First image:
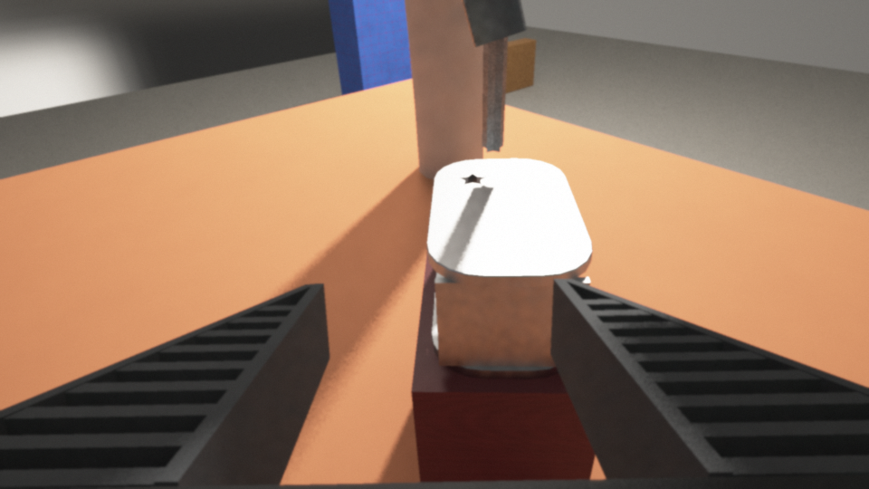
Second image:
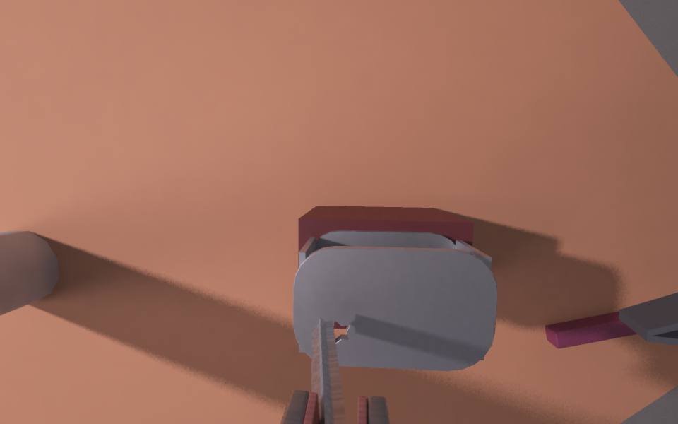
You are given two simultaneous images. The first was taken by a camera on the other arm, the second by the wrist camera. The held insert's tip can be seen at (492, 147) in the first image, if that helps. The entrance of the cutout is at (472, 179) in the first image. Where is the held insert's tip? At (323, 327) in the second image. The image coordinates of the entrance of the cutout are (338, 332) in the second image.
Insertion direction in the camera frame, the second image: [0.05, -0.11, 0.99]
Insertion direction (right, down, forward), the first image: [0.04, 0.84, 0.54]
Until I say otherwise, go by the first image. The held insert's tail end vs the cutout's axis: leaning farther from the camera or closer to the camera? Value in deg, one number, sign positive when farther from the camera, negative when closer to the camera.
-8
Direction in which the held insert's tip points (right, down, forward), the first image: [0.05, 0.76, 0.65]
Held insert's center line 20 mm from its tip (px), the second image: (325, 356)
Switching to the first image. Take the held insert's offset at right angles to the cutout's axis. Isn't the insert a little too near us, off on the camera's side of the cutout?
No
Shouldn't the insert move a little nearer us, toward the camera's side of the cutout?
Yes
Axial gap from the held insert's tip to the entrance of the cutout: 11.5 mm
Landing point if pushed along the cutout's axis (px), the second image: (326, 314)
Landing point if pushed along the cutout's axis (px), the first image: (492, 173)
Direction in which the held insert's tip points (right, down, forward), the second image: [-0.09, -0.12, 0.99]
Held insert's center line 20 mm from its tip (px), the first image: (494, 102)
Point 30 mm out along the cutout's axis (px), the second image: (334, 377)
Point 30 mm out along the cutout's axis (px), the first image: (472, 109)
